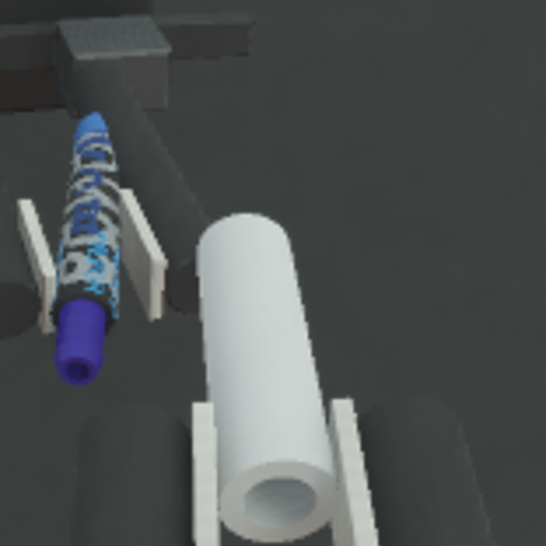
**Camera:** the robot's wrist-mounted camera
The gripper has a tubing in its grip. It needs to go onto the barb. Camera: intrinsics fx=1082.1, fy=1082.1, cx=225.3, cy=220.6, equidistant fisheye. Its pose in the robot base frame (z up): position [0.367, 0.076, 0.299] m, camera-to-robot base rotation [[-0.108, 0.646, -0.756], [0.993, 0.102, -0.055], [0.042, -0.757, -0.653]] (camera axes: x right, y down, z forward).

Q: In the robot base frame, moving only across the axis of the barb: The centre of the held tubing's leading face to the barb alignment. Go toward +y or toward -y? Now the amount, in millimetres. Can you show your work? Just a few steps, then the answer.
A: Move to the right ≈ -24.1 mm, along [-0.14, 0.99, -0.01]
Move away from the viewer ≈ 23.7 mm, along [0.14, 0.01, -0.99]
y: -24.1 × 0.99 + 23.7 × 0.01 = -23.6 mm
So: -y, 23.6 mm
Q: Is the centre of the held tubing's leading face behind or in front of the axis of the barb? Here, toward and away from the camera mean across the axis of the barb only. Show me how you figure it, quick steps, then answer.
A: Leading end at [243, 252], barb at [77, 371]
Gap along the axis ≈ 1.1 mm
Pushed straight on, it lands at [242, 247]
Its miss has a component of 127.0 px toward the viewer
Scale that way ≈ 5.36 px/mm
Offset = 127.0 / 5.36 = 23.7 mm
So: in front
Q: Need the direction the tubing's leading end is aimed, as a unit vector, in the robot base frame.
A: [-0.98, -0.17, -0.14]
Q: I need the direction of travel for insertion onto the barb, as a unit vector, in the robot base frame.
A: [-0.98, -0.14, -0.14]
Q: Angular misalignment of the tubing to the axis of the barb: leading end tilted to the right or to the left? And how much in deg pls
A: left, 1°
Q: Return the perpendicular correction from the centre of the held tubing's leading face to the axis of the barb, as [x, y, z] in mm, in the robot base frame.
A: [6.7, -23.7, -23.1]
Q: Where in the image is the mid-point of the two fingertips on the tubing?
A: [270, 438]
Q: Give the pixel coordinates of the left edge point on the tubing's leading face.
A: [196, 251]
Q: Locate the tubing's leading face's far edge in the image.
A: [240, 289]
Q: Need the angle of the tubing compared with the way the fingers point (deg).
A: 2°
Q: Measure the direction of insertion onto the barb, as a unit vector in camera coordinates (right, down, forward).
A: [-0.04, -0.54, 0.84]
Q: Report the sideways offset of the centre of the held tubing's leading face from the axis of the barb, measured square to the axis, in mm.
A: 33.8 mm
